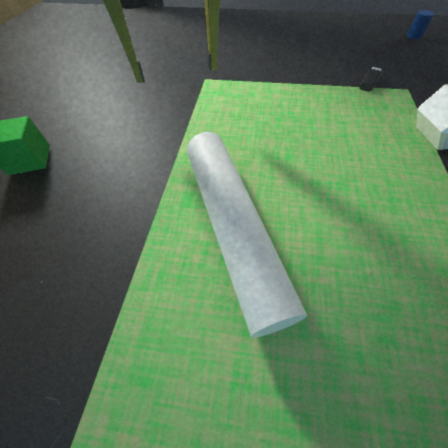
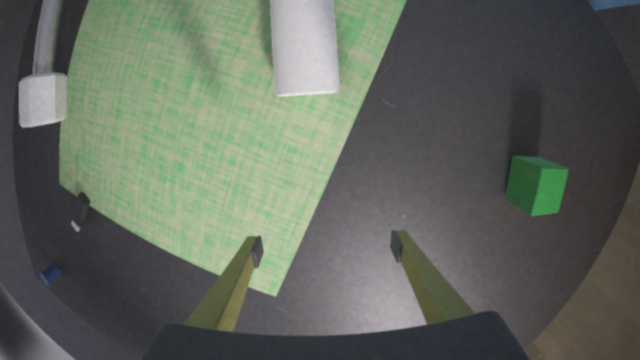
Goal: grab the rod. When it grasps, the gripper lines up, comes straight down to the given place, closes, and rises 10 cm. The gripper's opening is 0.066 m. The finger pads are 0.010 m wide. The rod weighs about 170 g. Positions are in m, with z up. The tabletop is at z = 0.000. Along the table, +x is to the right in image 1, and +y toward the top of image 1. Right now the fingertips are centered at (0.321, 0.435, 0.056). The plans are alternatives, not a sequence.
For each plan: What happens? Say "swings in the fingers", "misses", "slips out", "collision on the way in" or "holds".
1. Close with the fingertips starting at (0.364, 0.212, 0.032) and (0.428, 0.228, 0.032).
slips out
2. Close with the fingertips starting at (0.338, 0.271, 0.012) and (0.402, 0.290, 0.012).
holds
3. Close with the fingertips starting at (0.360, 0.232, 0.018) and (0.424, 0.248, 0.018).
holds
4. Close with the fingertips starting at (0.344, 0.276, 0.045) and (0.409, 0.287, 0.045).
misses
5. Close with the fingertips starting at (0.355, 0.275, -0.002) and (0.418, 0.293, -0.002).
collision on the way in
